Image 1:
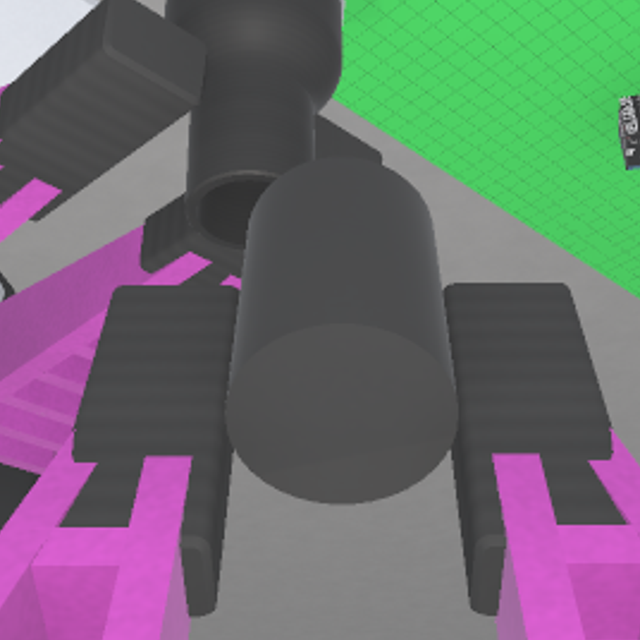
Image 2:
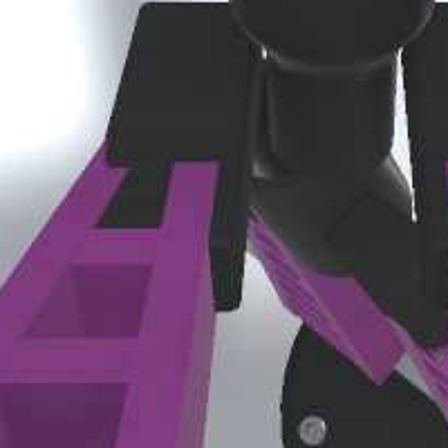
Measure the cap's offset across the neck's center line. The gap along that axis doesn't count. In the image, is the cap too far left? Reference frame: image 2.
Yes
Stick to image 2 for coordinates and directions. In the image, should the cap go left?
No
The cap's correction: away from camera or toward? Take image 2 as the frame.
Toward the camera.
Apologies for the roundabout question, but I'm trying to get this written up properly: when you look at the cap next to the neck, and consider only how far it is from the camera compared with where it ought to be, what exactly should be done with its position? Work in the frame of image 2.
Move it closer to the camera
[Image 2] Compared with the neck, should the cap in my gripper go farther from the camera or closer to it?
It should go closer to the camera.
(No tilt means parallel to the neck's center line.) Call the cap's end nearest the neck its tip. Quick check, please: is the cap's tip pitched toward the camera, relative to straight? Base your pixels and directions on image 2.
Yes
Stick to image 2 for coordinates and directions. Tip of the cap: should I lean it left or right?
Right.
